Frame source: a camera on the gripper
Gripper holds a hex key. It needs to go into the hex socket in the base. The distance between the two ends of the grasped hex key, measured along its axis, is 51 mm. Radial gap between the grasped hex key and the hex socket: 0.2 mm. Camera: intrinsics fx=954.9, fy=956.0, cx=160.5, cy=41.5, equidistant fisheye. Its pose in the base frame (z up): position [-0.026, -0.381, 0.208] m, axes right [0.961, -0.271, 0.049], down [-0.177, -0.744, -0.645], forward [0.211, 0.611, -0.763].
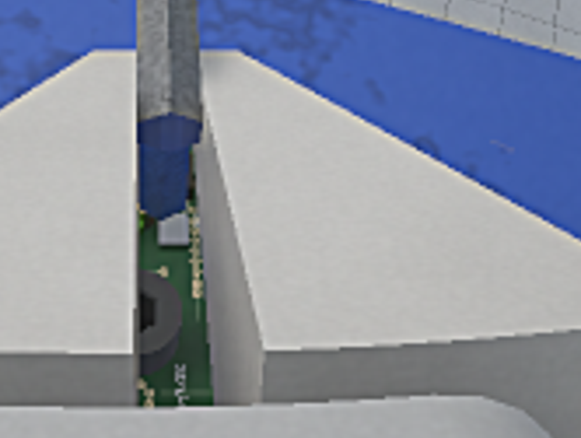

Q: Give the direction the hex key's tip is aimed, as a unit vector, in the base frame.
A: [0.04, 0.03, -1.00]
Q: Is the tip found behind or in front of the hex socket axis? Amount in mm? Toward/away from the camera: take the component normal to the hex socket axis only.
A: behind, 9.8 mm
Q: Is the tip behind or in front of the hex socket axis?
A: behind
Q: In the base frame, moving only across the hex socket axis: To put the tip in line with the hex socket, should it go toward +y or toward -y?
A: -y
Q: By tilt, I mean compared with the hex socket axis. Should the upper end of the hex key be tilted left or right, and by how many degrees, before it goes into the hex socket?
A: Right, 2 degrees
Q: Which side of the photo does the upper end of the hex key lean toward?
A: The left.
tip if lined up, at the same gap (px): (138, 248)
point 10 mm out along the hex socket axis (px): (136, 288)
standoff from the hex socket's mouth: 25.4 mm
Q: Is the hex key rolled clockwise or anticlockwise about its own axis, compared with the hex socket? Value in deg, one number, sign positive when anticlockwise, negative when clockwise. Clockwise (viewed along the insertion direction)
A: 0
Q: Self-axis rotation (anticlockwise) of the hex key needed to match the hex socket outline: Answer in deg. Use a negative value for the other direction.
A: 0
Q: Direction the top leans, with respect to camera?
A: Toward the camera.
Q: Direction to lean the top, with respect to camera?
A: Away from the camera.
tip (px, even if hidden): (162, 199)
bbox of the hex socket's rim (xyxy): [113, 289, 156, 332]
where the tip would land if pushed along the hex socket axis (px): (155, 266)
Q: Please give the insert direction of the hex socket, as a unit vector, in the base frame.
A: [0.00, 0.00, -1.00]
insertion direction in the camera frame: [-0.05, 0.64, 0.76]
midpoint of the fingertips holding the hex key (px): (164, 87)
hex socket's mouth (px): (134, 310)
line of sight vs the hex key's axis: 29 degrees
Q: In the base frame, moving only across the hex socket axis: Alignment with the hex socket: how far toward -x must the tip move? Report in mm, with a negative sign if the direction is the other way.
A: 6.3
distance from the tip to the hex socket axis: 10.4 mm
